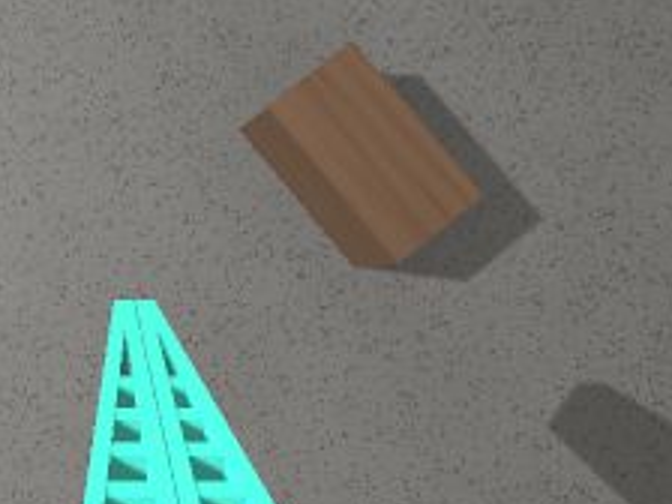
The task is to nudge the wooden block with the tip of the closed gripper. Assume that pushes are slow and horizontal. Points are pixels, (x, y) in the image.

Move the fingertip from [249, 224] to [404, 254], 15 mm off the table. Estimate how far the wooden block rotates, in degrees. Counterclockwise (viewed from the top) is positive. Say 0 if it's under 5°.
23
